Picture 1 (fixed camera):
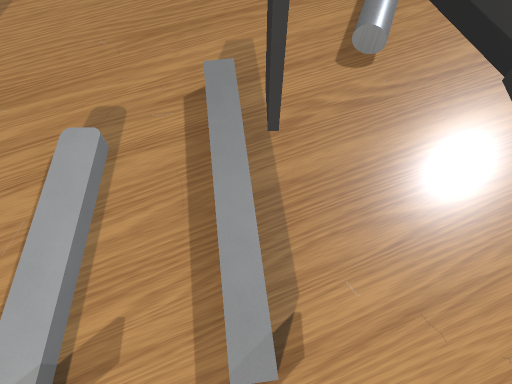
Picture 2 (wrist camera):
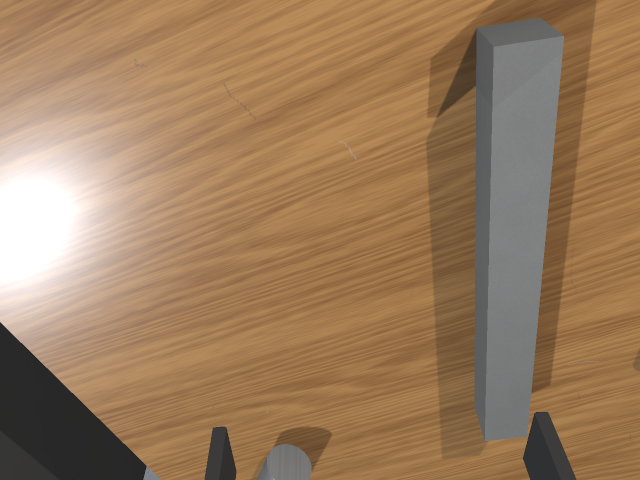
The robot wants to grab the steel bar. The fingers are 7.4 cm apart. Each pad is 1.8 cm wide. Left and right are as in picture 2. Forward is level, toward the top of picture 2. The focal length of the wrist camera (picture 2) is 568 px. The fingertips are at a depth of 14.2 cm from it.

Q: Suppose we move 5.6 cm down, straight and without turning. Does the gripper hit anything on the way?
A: No.

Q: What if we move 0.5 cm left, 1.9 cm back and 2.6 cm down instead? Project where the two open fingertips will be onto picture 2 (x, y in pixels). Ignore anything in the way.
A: (230, 412) and (471, 401)
